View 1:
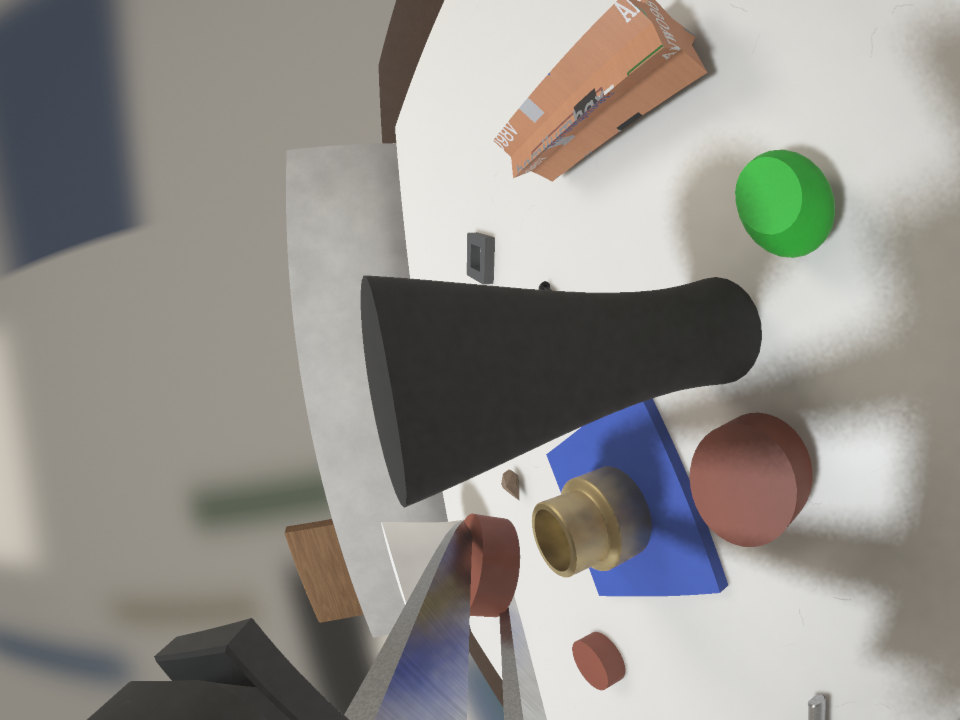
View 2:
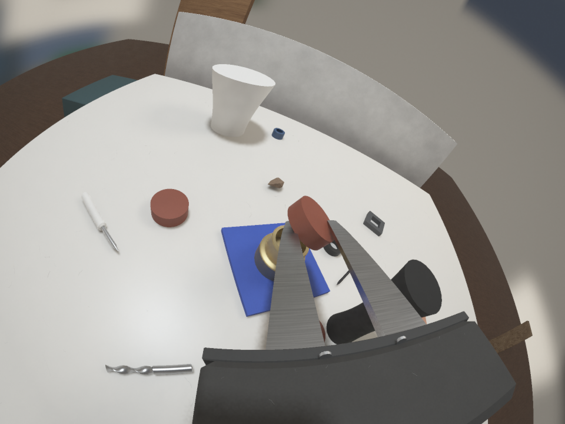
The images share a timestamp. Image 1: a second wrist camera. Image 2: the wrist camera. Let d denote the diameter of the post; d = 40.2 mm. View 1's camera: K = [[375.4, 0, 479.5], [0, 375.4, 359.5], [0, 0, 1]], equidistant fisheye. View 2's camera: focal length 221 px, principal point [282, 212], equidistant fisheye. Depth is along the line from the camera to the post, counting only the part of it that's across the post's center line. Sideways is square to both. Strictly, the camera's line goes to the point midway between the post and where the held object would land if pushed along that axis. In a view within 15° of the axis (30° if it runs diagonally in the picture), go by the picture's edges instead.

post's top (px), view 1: [551, 540]
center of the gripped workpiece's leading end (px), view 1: [498, 567]
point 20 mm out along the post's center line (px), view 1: [514, 555]
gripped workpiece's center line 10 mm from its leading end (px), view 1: [476, 565]
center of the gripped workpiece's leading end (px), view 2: [305, 227]
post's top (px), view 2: [291, 241]
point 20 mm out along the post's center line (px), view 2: [299, 229]
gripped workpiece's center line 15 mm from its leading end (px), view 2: [318, 218]
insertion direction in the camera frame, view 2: [-0.37, 0.64, 0.68]
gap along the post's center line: 30.6 mm
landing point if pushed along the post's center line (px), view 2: [291, 246]
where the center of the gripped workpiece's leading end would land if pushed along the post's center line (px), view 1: [558, 545]
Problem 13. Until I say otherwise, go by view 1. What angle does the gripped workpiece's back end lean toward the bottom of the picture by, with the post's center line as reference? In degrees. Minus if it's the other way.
-23.9
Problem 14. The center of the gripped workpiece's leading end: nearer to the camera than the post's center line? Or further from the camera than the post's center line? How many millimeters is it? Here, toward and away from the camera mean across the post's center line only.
nearer, 5.2 mm
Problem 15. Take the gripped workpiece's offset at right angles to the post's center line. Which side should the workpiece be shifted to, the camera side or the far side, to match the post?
The far side, 5.2 mm.
